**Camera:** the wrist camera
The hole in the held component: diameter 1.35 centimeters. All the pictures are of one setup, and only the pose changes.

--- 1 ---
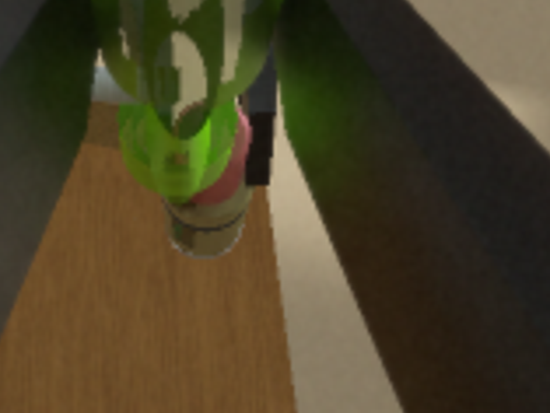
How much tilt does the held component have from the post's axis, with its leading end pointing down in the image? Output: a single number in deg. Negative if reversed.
2.1

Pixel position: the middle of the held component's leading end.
(175, 144)

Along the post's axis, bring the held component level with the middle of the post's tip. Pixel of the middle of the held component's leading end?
(176, 146)

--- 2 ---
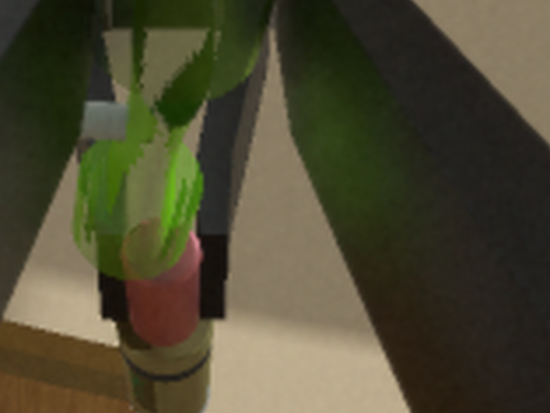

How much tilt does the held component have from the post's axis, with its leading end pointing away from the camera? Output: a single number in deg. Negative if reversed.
-3.1

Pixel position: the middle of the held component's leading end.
(129, 229)

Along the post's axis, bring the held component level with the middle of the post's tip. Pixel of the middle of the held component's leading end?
(132, 251)

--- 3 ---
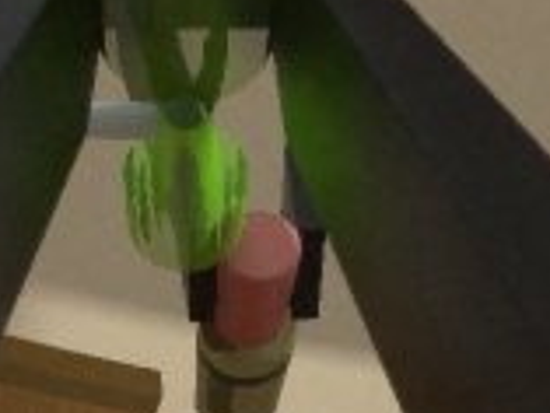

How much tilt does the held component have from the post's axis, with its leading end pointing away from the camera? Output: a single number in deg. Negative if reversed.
-1.1

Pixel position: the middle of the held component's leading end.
(185, 220)

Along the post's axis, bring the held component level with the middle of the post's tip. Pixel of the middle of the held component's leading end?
(185, 223)

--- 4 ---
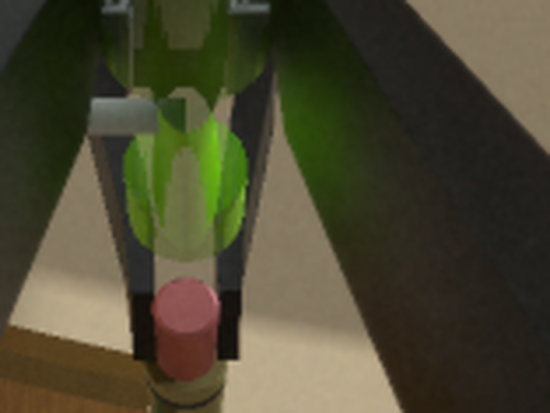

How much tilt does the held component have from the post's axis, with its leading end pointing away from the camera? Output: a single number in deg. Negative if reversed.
0.0

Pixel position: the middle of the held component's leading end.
(185, 210)

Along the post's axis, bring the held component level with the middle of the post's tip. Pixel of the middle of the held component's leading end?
(185, 306)

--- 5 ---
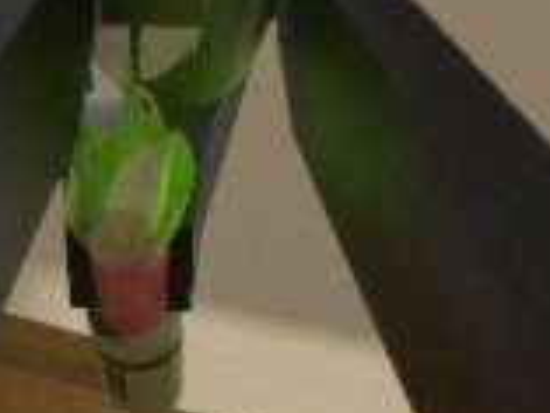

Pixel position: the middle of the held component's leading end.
(122, 210)

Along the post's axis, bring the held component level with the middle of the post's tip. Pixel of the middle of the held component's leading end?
(125, 239)
